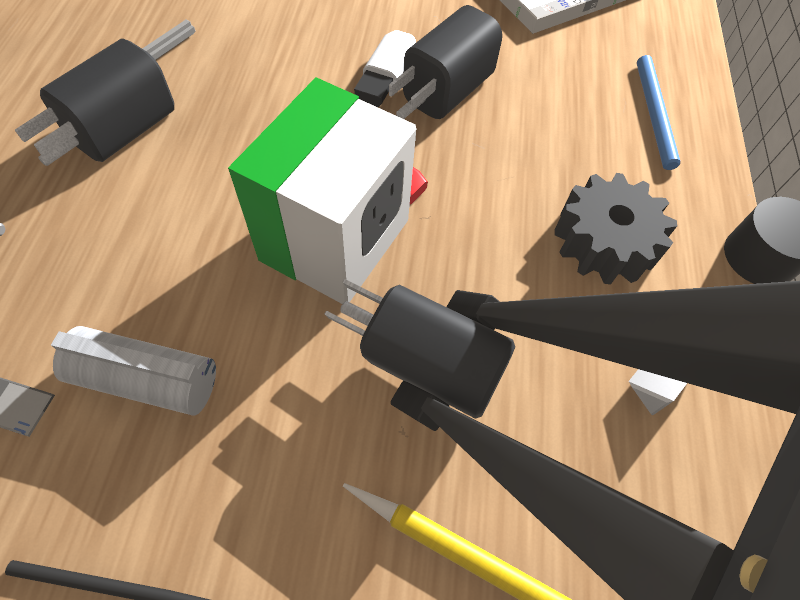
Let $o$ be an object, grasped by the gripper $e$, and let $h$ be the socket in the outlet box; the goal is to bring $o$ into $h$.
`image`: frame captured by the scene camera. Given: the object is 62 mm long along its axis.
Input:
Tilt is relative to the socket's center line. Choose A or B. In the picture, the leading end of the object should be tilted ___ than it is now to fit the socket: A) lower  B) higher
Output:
B

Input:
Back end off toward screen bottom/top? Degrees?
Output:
Toward screen top, 2°

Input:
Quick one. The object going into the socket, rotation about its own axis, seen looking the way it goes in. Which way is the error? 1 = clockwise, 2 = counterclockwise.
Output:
2

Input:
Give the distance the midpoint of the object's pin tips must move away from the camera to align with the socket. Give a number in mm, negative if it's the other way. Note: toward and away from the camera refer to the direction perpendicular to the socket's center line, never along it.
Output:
9.6

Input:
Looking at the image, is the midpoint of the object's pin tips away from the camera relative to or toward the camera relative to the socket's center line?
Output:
toward

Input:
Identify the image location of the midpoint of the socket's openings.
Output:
(383, 210)

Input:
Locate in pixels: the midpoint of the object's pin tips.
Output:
(339, 302)

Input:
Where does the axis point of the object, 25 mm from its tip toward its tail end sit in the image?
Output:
(400, 333)

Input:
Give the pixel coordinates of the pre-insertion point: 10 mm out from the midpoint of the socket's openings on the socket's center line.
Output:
(406, 221)

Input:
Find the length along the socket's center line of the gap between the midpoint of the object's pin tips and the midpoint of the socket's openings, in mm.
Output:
4.2

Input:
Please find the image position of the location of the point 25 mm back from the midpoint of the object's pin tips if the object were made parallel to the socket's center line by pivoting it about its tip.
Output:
(399, 334)

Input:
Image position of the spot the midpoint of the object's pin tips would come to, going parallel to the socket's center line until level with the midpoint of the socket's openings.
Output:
(329, 296)

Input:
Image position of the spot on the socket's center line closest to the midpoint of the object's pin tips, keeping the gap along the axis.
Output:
(392, 215)
